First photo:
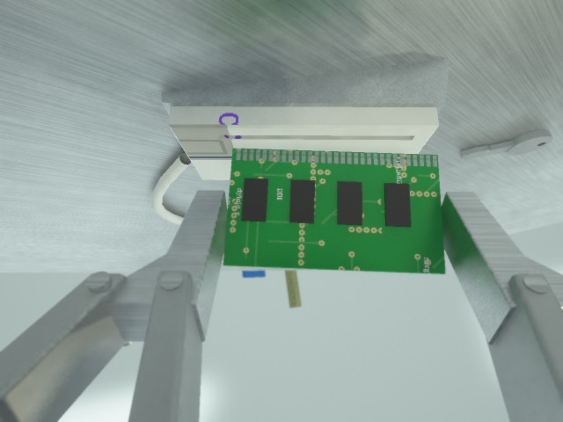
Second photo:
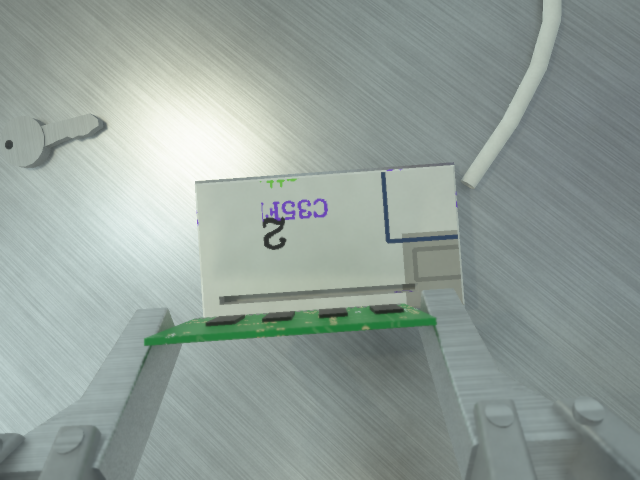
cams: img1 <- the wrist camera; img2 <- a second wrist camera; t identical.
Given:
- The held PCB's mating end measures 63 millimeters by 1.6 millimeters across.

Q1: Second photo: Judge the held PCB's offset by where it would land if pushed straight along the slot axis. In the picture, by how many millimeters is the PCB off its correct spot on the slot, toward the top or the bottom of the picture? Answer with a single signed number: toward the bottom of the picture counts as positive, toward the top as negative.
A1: +4.8 mm

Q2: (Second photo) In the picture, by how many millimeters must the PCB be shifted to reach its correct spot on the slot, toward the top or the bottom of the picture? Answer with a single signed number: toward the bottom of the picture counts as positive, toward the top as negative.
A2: -4.8 mm

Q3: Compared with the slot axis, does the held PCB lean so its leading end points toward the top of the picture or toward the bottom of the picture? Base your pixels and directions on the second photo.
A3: Down

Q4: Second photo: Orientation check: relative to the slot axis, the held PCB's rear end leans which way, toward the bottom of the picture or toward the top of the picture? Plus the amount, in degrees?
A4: 3.9 degrees up

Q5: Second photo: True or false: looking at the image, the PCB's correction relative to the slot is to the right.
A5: True

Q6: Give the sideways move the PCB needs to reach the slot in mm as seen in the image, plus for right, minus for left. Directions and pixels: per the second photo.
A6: +5.1 mm
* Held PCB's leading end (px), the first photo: [334, 152]
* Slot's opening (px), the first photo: [315, 137]
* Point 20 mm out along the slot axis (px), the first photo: [316, 195]
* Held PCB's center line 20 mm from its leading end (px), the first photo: [333, 215]
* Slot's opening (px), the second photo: [318, 294]
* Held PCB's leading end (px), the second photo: [300, 313]
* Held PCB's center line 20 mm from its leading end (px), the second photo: [296, 321]
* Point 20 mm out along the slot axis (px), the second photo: [315, 303]
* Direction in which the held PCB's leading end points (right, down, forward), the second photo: [-0.01, 0.08, 1.00]
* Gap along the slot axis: 7.4 mm
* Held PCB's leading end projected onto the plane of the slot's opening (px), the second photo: [302, 309]
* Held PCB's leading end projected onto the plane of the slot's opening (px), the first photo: [333, 130]

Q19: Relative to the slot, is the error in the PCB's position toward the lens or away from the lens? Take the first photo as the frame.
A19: Toward the lens

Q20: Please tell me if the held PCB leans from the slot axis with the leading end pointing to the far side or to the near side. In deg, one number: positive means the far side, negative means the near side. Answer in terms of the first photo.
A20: -3.6

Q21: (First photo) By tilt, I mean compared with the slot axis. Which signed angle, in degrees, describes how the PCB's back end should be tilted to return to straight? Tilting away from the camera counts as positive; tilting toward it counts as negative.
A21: -3.6°

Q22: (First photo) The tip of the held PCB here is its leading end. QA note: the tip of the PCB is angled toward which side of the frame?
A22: Right
